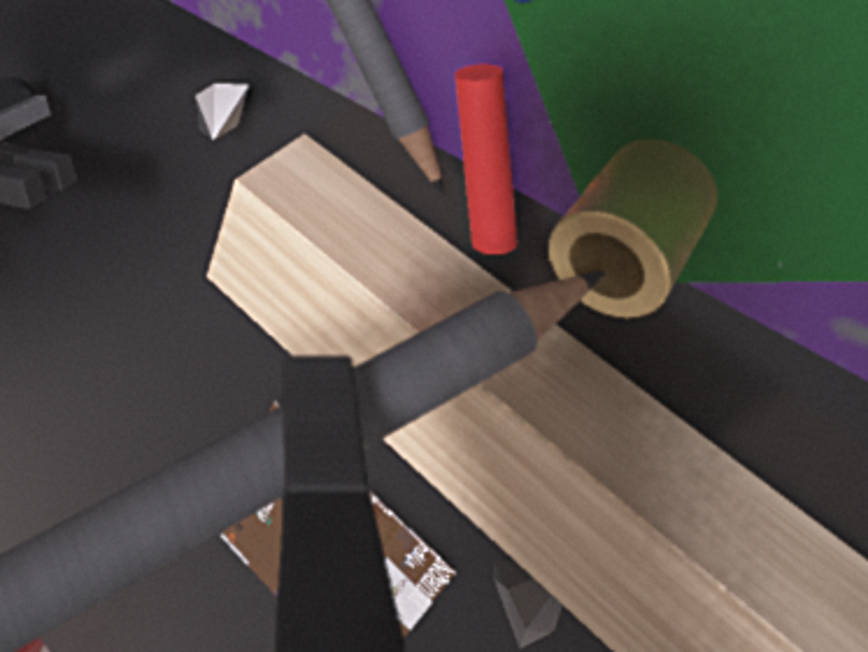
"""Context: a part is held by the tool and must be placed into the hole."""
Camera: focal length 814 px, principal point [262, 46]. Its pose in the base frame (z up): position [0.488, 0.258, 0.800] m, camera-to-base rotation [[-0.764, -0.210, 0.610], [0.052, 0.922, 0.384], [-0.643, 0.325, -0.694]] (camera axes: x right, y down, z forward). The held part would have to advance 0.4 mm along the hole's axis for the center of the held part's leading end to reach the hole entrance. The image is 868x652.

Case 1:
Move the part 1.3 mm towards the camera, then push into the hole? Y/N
No. Swing the part's rear end 20 deg right and 13 deg towards the camera, pivoting on its leading end. Then make that move, and push it straight in.
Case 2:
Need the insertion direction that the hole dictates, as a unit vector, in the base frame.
[0.00, 0.00, -1.00]
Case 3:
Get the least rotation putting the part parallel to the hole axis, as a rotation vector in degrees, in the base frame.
[5, -23, 0]
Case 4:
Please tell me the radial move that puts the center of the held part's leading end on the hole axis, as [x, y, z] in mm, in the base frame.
[-0.3, -1.3, 0.0]
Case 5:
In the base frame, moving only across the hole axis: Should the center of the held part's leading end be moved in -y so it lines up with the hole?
yes
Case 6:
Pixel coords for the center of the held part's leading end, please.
[602, 272]
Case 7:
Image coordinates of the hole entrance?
[605, 266]
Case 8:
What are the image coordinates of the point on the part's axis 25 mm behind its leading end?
[483, 338]
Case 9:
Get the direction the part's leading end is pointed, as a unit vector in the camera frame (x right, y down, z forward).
[0.88, -0.30, 0.37]
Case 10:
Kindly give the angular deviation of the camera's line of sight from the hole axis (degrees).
38
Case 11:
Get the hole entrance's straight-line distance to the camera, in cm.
14.9 cm
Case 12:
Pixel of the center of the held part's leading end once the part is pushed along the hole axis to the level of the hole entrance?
[603, 271]
